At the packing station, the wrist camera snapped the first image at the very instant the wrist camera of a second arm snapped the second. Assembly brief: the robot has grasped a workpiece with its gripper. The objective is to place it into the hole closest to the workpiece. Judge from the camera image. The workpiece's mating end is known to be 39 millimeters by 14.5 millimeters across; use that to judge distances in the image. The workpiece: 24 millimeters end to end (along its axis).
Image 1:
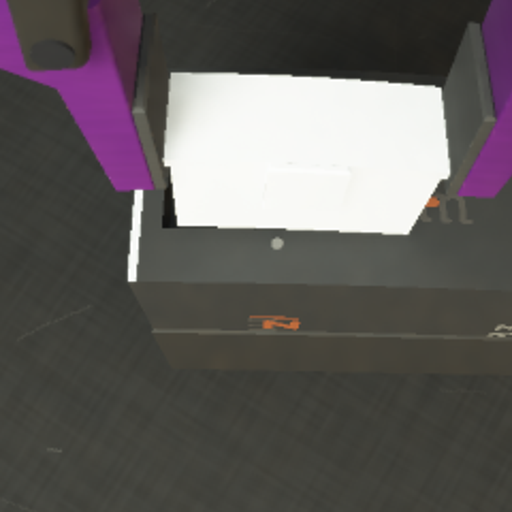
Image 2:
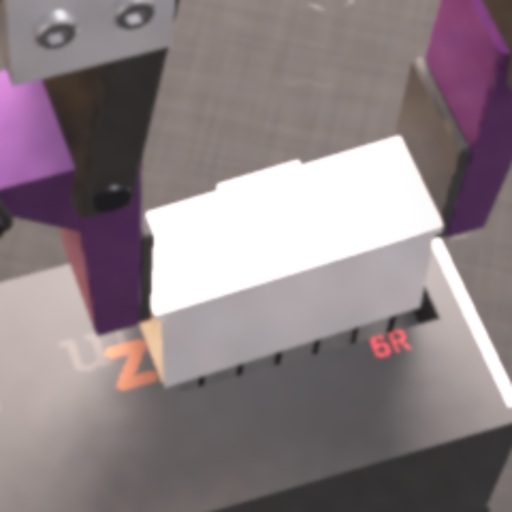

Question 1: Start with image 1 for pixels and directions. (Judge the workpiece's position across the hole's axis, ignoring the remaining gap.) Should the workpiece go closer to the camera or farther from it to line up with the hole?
Farther
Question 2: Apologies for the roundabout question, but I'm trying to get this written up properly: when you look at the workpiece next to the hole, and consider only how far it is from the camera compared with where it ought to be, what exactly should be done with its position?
Move it farther from the camera
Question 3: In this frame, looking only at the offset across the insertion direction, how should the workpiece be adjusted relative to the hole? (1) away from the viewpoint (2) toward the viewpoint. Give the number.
1
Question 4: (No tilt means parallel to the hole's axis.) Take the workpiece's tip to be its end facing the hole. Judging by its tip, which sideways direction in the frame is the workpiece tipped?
Left
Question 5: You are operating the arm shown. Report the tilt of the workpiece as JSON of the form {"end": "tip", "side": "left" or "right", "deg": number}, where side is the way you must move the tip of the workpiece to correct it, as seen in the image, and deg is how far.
{"end": "tip", "side": "right", "deg": 3.1}
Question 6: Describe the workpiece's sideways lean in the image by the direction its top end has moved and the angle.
Right, 3.1°
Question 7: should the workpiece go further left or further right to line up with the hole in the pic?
further left
